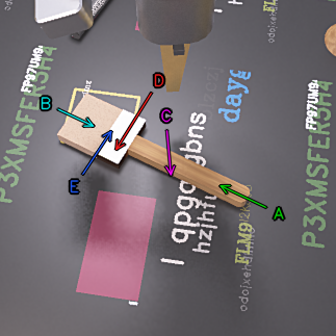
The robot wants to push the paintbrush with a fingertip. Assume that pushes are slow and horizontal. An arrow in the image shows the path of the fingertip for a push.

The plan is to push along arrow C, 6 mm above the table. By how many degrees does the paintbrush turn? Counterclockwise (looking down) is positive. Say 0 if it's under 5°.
-17
